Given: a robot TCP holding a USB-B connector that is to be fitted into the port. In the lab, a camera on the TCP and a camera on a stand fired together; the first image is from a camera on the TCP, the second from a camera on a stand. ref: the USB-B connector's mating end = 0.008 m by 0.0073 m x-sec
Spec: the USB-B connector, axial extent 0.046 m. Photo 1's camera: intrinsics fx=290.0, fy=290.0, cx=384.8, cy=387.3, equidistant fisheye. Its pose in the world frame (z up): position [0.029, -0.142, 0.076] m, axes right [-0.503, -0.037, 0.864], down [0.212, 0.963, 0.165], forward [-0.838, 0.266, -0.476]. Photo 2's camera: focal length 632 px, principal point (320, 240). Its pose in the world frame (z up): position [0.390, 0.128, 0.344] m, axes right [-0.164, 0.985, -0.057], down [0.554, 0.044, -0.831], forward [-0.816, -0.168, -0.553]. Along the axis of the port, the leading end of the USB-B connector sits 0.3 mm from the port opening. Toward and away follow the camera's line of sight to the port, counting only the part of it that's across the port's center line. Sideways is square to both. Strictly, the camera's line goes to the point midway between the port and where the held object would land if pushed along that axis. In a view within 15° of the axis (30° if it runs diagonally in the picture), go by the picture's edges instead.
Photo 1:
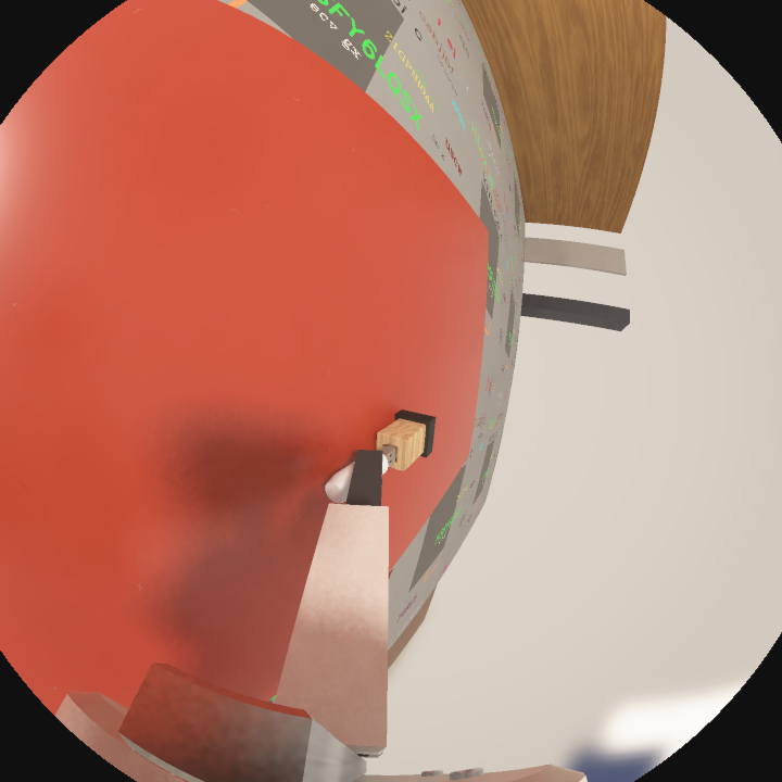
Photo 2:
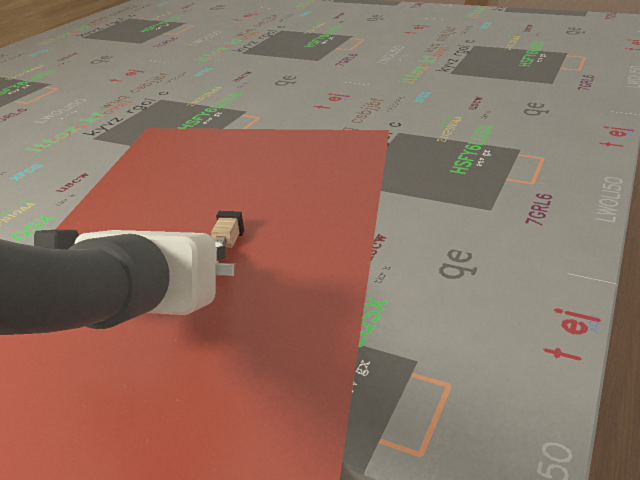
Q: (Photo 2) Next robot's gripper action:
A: It's lined up and straight, so guide it straight in.
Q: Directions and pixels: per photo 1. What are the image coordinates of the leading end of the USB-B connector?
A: (390, 452)
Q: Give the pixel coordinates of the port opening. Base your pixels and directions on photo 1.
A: (390, 452)
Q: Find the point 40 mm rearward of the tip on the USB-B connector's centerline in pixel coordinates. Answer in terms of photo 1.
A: (342, 486)
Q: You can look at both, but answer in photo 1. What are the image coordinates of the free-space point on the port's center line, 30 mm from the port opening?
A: (358, 477)
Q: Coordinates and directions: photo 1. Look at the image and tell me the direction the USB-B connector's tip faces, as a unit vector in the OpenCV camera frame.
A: [0.53, -0.20, 0.83]
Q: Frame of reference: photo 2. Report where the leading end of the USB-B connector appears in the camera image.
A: (221, 240)
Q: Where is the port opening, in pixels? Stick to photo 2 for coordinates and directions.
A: (221, 239)
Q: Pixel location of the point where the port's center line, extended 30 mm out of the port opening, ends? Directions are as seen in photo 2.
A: (212, 257)
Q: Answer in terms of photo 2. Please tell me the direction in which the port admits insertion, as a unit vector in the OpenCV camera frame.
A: [0.16, -0.55, 0.82]
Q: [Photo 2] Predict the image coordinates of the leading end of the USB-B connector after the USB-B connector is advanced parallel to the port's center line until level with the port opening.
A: (221, 239)
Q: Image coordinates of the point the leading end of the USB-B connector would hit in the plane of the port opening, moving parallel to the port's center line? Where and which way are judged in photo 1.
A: (390, 452)
